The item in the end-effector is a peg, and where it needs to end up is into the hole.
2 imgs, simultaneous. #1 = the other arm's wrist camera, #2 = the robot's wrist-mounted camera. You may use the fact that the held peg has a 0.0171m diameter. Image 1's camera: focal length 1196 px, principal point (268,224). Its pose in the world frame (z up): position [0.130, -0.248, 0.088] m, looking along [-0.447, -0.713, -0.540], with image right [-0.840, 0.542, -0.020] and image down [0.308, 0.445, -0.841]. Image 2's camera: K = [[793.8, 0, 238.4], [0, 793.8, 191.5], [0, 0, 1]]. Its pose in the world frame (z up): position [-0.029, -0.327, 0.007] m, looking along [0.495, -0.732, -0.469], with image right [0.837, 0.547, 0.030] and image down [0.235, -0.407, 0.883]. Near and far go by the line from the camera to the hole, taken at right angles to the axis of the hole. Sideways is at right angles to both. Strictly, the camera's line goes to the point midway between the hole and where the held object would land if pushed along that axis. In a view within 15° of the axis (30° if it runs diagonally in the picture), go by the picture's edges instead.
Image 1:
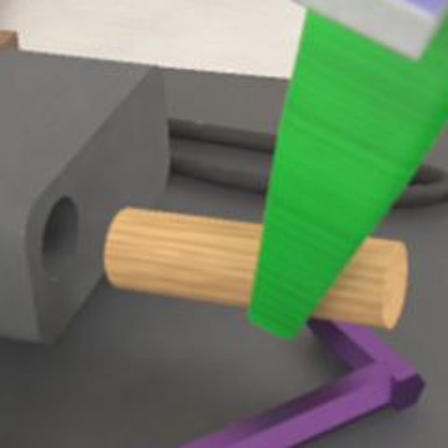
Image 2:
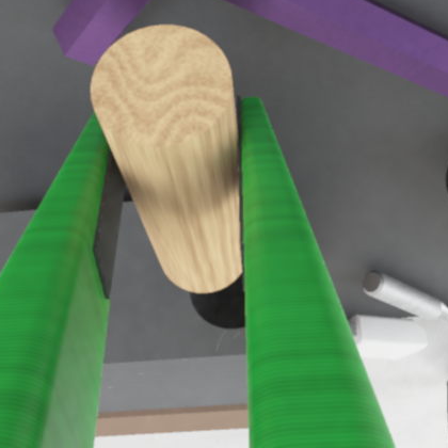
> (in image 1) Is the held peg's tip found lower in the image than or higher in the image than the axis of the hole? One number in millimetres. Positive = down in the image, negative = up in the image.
0
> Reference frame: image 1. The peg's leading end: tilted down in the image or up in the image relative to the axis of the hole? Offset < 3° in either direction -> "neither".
neither
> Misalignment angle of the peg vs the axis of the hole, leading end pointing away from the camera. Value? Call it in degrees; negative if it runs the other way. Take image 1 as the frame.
6
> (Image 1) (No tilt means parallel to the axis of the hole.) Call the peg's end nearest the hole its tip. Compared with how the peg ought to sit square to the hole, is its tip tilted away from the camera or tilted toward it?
Away from the camera
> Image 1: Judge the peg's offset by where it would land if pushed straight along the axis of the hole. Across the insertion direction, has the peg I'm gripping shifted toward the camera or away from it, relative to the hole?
It has shifted away from the camera.
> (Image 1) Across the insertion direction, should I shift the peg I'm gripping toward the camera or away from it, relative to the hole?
I should shift it toward the camera.
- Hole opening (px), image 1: (60,237)
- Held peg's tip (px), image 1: (124,247)
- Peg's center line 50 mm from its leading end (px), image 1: (346,278)
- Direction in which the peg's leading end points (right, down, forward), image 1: [-0.93, -0.11, 0.36]
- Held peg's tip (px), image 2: (203,249)
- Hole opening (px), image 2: (233,286)
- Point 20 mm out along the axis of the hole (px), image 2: (218,246)
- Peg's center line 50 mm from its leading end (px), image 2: (171,124)
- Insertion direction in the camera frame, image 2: [0.13, 0.46, 0.88]
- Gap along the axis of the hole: 13 mm
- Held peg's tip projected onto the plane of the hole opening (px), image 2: (214,274)
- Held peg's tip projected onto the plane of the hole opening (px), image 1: (69,239)
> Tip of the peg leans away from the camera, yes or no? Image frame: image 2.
Yes
